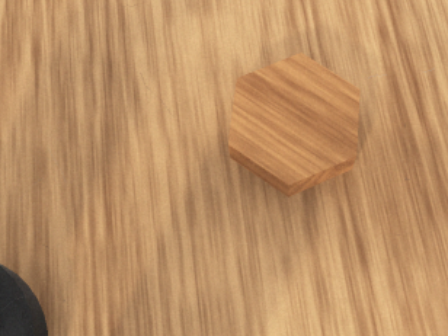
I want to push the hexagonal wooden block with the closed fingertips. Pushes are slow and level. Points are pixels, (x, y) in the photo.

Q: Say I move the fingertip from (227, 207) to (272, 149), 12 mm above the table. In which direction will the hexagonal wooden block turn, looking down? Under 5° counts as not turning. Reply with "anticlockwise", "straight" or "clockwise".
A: straight
